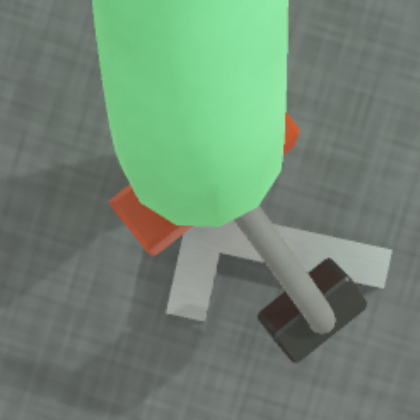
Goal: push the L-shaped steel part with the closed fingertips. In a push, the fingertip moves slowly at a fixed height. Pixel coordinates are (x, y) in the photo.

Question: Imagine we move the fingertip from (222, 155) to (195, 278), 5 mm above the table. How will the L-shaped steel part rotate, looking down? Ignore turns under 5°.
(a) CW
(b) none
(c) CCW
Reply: c
